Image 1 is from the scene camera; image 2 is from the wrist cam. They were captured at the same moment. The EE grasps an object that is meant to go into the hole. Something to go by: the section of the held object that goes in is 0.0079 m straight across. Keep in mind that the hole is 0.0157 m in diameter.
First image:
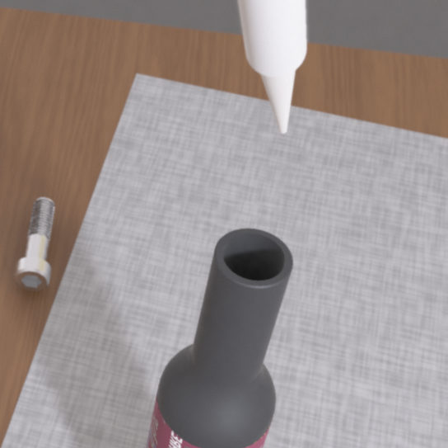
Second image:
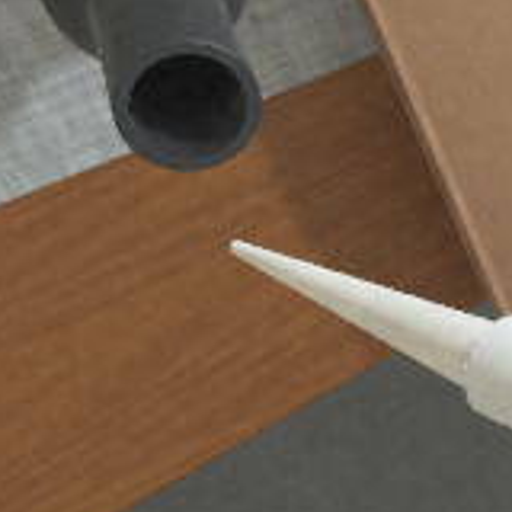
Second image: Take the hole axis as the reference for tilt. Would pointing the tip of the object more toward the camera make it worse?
Yes

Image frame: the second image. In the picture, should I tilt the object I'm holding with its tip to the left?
No

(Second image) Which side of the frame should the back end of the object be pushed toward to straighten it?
Left

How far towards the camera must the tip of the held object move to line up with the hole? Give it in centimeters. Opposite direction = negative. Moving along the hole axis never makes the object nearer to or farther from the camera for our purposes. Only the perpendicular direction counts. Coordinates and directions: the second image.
0.1
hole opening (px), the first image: (253, 256)
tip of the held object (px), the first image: (283, 130)
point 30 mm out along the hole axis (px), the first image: (276, 172)
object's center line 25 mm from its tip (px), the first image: (279, 87)
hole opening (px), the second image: (189, 107)
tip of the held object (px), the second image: (235, 247)
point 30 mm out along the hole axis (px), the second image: (218, 194)
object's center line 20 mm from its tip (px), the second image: (349, 297)
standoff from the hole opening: 4.3 cm
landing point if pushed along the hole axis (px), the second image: (190, 113)
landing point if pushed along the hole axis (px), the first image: (250, 255)
